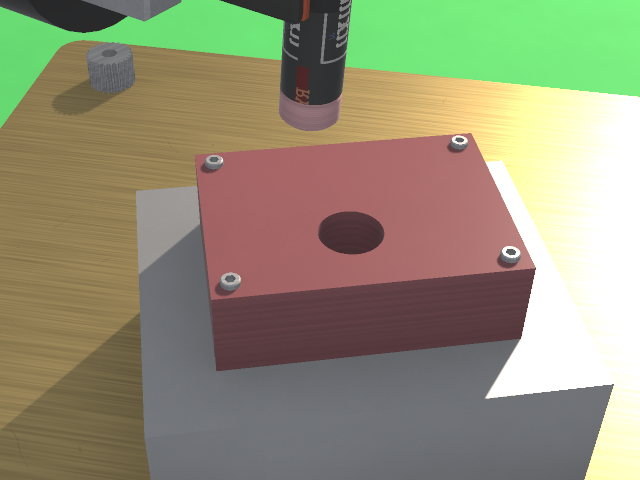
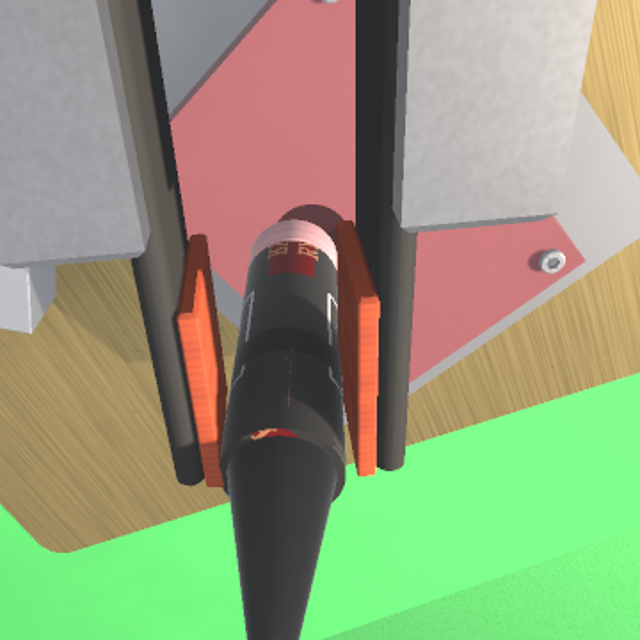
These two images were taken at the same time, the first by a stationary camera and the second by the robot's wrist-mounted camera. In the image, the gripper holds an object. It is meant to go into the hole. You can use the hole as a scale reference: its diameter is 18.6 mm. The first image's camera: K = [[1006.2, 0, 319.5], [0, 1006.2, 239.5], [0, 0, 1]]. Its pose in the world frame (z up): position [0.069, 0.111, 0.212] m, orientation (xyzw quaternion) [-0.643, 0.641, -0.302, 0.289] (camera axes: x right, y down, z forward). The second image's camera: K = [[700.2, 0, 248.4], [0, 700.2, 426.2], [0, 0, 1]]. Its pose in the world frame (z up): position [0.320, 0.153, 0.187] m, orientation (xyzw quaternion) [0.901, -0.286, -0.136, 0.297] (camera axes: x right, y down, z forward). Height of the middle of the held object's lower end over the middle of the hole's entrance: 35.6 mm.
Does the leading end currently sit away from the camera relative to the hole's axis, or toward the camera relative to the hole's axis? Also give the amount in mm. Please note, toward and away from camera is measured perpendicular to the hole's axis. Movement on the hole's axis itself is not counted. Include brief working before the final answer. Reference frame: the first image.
The first image: leading end at (309, 115), hole at (350, 232)
The second image: leading end at (293, 258), hole at (310, 243)
Let g be the gap along the axis, d the offset away from the first image's camera, and s the offset to the right in the first image
s ≈ -12.1 mm
In the first image it looks 29.7 mm out along the axis: 0.77 g + 0.64 d + 0.02 s = 29.7
In the second image it looks -3.1 mm across the axis (right is positive): 0.84 d + 0.54 s = -3.1
Solving: g = 35.5 mm, d = 4.1 mm
Answer: Away, 4.1 mm

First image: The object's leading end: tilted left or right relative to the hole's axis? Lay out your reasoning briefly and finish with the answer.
Leading end at (309, 115)
30 mm back along its center line: (317, 12)
If it were straight, that would be at (310, 9)
The difference has a component of 7.2 px right
At about 4.2 px/mm, that's 7.2 / 4.2 = 1.7 mm
Its rear end leans asin(1.7 / 30) = 3° that way, so its leading end points left
Answer: Left

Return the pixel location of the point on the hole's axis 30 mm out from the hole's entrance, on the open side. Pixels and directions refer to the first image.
(355, 143)

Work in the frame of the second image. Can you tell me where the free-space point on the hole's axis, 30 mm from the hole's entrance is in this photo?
(309, 304)

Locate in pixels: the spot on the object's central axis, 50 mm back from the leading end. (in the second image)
(283, 446)

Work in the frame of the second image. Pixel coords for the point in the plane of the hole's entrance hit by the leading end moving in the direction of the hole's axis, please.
(297, 190)

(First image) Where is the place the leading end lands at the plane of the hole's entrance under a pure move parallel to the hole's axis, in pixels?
(307, 221)

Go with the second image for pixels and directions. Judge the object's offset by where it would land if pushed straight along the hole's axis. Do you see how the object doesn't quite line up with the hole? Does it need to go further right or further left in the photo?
It needs to go further right.
